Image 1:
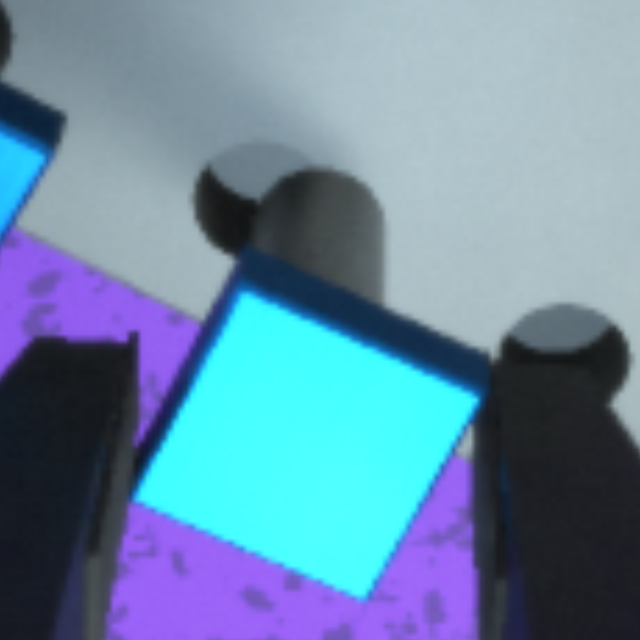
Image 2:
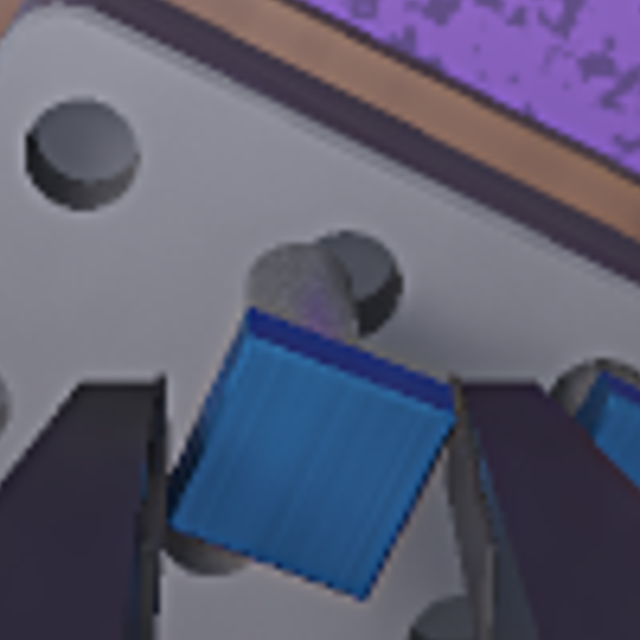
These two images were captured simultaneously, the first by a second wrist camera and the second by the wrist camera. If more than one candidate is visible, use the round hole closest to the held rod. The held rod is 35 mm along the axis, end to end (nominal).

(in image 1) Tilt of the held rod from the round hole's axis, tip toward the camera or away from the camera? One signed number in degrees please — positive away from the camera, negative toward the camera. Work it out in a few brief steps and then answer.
Tip at (320, 222)
30 mm back along its center line: (307, 409)
If it were straight, that would be at (305, 443)
The difference has a component of 33.4 px toward the camera
At about 13.94 px/mm, that's 33.4 / 13.94 = 2.4 mm
Its back end leans asin(2.4 / 30) = 5° that way, so its tip points away from the camera
Answer: 5
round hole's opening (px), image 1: (261, 203)
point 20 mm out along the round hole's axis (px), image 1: (246, 340)
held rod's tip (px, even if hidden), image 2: (297, 288)
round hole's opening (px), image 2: (345, 286)
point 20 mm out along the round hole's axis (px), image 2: (357, 362)
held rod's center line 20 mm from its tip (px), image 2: (303, 385)
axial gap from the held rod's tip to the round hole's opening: 1.7 mm
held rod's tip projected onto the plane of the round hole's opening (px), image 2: (297, 282)
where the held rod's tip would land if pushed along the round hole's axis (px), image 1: (320, 211)
